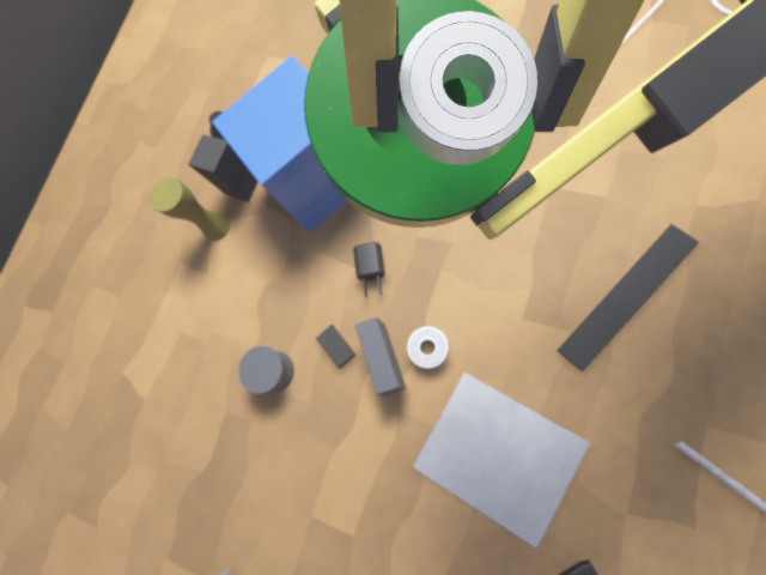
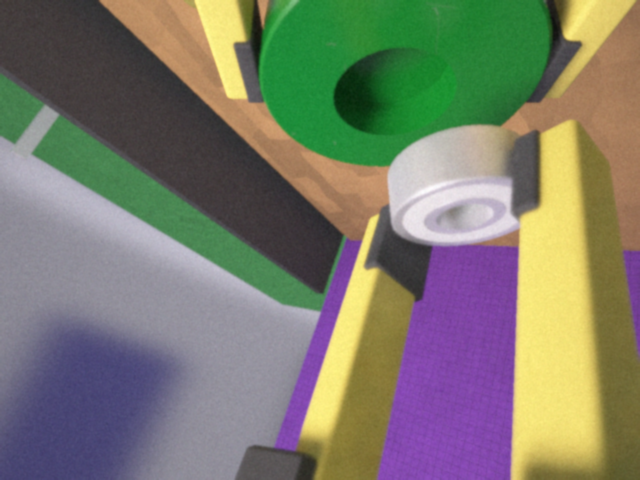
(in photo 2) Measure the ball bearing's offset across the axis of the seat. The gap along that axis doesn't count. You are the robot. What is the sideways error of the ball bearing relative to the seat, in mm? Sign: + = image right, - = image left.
+13.7 mm
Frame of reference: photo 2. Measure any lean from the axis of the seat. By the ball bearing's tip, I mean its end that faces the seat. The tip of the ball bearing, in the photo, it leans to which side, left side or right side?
left
